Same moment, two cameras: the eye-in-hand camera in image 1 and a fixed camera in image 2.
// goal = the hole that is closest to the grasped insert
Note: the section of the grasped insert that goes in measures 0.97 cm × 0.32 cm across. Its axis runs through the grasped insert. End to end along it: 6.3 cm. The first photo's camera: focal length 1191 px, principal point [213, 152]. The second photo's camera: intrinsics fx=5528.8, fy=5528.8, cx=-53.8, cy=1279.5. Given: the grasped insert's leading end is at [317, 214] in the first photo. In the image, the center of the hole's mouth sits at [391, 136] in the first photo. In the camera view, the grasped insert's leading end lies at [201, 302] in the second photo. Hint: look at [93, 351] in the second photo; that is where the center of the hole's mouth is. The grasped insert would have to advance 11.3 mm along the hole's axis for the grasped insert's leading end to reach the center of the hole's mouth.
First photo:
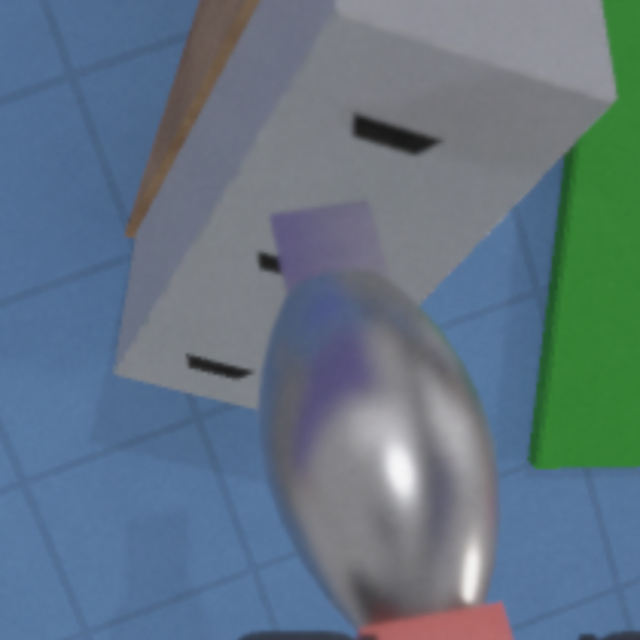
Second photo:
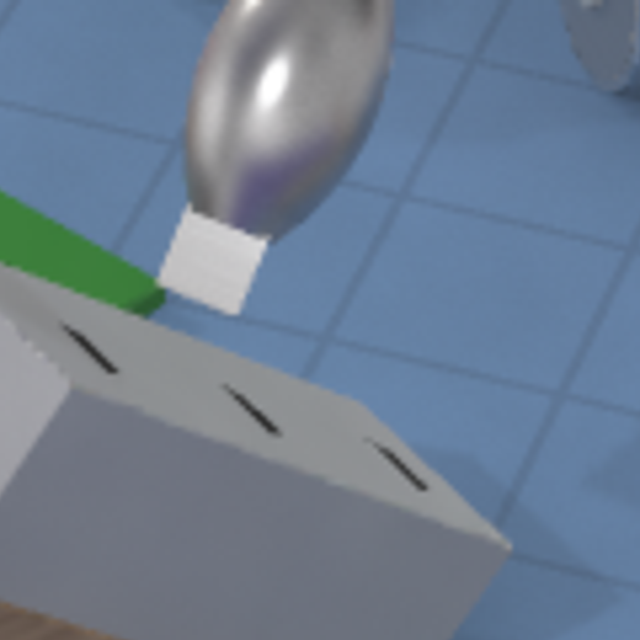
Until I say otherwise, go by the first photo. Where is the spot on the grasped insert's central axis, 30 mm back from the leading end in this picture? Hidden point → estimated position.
[395, 520]
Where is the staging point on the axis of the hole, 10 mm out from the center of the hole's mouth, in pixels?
[392, 214]
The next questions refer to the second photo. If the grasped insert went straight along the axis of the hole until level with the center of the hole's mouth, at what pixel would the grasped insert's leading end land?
[141, 392]
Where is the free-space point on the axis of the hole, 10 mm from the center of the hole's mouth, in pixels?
[146, 271]
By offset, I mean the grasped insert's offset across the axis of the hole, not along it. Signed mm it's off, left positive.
-6 mm
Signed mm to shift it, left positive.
6 mm
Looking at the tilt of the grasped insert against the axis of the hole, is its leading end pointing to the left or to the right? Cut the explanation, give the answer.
Right
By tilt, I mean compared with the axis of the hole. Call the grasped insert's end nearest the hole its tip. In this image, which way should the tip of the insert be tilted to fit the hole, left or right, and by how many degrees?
Left, 12 degrees
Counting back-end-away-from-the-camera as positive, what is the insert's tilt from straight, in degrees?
11 degrees
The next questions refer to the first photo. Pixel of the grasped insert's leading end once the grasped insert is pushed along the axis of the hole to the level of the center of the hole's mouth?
[321, 126]
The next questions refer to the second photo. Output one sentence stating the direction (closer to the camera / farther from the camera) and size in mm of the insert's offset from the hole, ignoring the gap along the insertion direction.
The insert is 3 mm closer to the camera.
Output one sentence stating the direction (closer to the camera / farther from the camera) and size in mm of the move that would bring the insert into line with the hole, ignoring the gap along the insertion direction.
Move it 3 mm farther from the camera.
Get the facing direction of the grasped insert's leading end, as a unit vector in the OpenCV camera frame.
[-0.37, 0.91, 0.19]
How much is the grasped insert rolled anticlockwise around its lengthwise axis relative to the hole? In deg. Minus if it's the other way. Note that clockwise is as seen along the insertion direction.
20
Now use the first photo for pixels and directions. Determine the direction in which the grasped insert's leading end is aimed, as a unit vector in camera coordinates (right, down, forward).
[-0.17, -0.82, 0.55]
